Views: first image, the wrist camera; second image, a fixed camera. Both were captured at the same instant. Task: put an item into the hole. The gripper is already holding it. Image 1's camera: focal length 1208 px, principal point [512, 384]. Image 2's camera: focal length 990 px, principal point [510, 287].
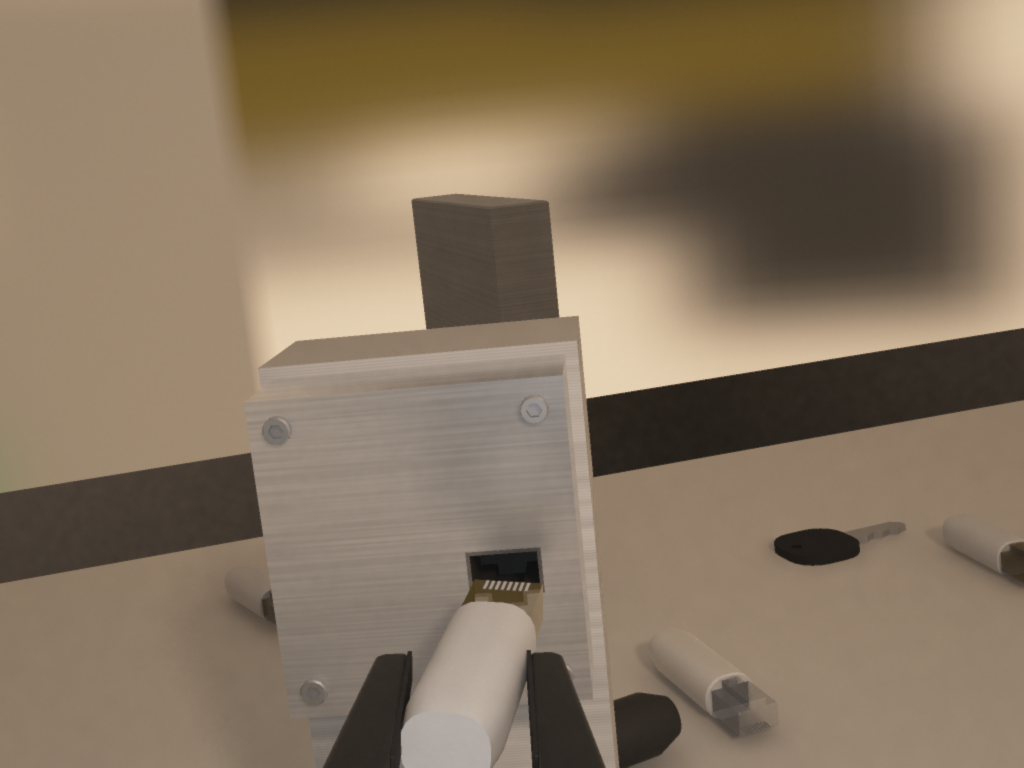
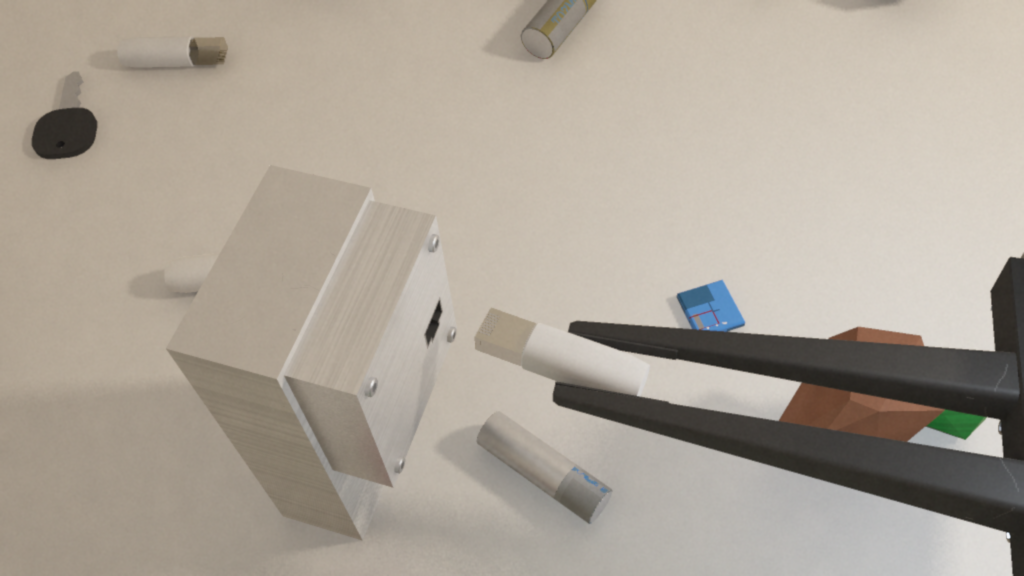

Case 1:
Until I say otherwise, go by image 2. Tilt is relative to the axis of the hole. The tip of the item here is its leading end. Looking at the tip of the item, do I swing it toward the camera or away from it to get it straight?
Toward

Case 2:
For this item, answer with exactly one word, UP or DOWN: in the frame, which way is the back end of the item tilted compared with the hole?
DOWN

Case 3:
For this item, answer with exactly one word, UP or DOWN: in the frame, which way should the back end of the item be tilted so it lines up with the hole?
UP

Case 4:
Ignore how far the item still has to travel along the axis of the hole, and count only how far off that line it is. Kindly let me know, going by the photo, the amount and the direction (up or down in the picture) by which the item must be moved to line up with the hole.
Down, 2.0 mm

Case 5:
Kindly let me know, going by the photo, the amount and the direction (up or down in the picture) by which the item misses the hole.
Up, 2.0 mm

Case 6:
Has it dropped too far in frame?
No
